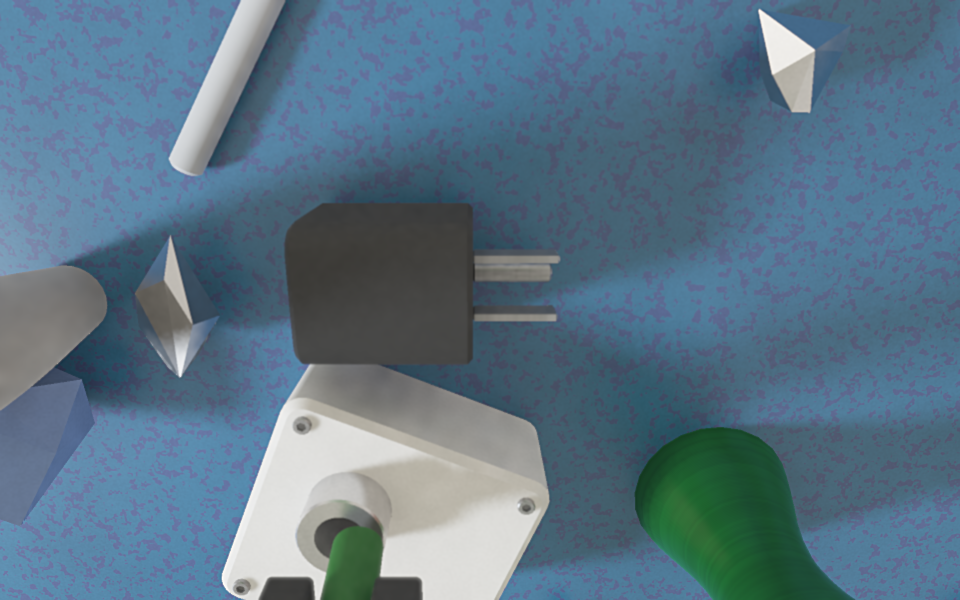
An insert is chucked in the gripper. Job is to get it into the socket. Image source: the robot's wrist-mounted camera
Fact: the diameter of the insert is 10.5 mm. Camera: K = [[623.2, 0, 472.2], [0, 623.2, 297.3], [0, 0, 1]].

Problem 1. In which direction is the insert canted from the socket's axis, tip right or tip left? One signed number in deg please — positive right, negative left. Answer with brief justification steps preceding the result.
Tip at (358, 547)
10 mm back along its center line: (351, 583)
If it were straight, that would be at (349, 583)
The difference has a component of 2.7 px right
At about 5.24 px/mm, that's 2.7 / 5.24 = 0.5 mm
Its back end leans asin(0.5 / 10) = 3° that way, so its tip points left
Answer: -3
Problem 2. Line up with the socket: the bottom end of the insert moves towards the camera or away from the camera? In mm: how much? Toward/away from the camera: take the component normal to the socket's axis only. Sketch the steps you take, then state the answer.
Tip at (358, 547), socket at (340, 539)
Gap along the axis ≈ 3.2 mm
Pushed straight in, it lands at (360, 537)
Its miss has a component of 7.1 px towards the camera
Scale that way ≈ 3.96 px/mm
Offset = 7.1 / 3.96 = 1.8 mm
Answer: 1.8 mm away
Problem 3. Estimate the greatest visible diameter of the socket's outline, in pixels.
53
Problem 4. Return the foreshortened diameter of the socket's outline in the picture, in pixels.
44
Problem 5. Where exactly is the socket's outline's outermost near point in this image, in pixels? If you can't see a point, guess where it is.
(346, 518)
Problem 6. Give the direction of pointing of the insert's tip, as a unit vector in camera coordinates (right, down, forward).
[-0.05, -0.29, 0.95]
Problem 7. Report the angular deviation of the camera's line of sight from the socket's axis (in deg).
40
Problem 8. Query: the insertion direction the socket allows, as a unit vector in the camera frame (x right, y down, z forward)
[0.00, -0.30, 0.95]
